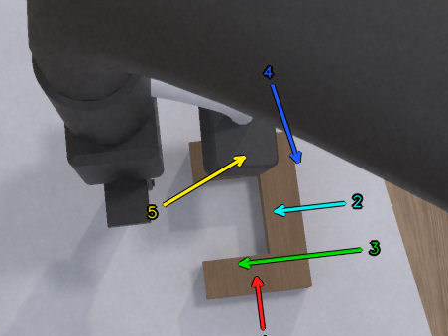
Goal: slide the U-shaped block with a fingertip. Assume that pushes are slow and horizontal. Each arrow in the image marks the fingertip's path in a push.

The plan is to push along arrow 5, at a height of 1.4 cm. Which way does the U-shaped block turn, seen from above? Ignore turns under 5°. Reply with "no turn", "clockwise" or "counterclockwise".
clockwise
